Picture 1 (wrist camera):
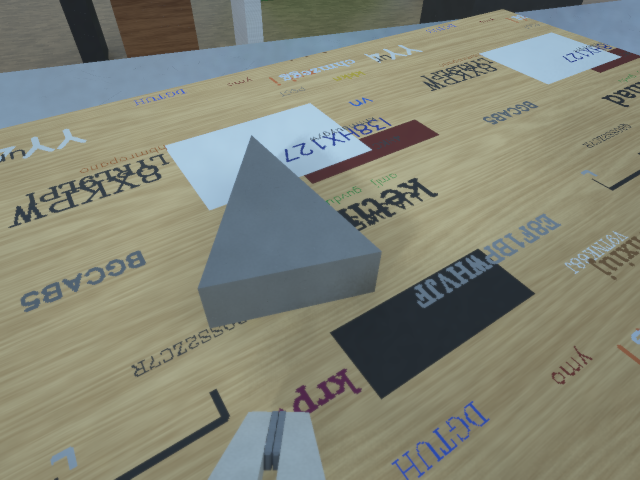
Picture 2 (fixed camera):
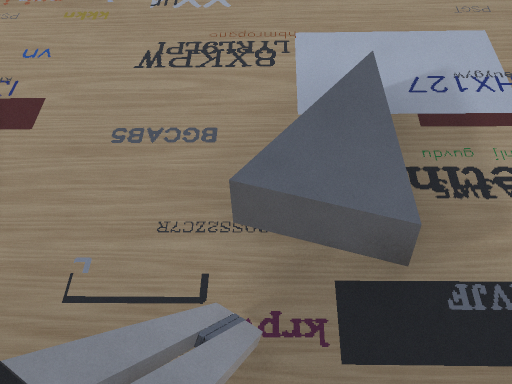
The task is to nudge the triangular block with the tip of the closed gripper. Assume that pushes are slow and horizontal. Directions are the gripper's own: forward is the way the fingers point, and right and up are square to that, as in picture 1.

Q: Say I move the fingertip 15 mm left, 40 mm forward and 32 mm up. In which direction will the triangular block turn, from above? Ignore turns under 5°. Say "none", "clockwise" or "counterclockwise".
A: clockwise

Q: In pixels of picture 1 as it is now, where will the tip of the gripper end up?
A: (250, 280)

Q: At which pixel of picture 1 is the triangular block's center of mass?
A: (277, 234)

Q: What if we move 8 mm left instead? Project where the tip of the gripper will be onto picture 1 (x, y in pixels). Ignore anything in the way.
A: (251, 417)
